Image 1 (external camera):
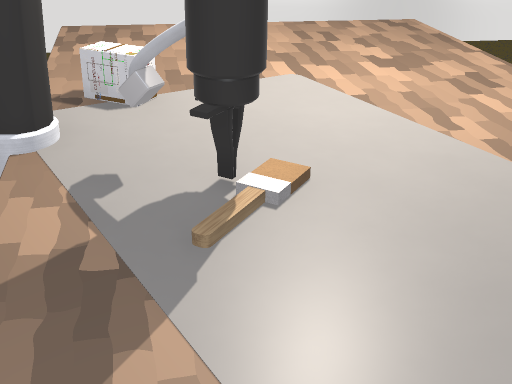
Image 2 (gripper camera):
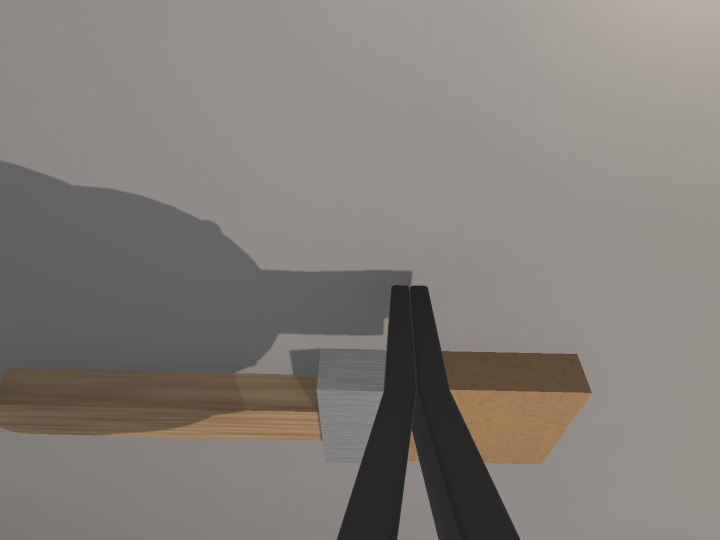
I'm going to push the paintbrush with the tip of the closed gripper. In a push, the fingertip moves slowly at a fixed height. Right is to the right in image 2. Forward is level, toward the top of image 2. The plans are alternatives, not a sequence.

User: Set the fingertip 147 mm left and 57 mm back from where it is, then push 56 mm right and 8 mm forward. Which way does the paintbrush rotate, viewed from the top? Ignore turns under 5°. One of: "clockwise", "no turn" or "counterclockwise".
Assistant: no turn

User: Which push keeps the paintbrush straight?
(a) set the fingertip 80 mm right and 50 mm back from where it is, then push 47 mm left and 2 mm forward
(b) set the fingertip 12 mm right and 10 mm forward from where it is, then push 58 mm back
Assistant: (a)

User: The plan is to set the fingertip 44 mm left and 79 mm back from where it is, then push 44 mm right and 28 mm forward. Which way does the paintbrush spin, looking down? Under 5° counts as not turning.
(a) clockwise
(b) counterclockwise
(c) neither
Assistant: b

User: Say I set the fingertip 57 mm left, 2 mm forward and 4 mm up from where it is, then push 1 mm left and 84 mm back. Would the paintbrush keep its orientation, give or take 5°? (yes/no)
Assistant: no

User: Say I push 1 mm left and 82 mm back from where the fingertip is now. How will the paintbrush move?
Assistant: It slides, and turns clockwise by about 40° (seen from above).

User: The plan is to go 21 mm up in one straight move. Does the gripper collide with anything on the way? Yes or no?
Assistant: No
